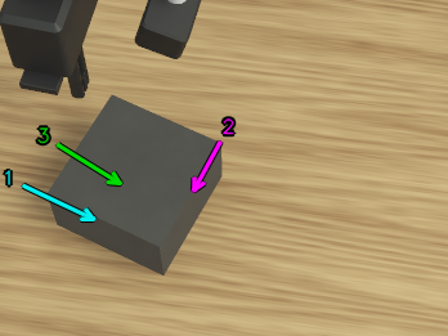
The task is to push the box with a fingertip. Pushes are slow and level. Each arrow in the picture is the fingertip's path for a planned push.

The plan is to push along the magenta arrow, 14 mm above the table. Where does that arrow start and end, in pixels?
From [219, 142] to [194, 190]

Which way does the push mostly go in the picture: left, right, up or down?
down

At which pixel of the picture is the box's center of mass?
[137, 184]

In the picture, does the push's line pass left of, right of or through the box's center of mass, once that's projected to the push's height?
Right of it

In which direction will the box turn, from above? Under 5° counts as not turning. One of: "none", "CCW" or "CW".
CW
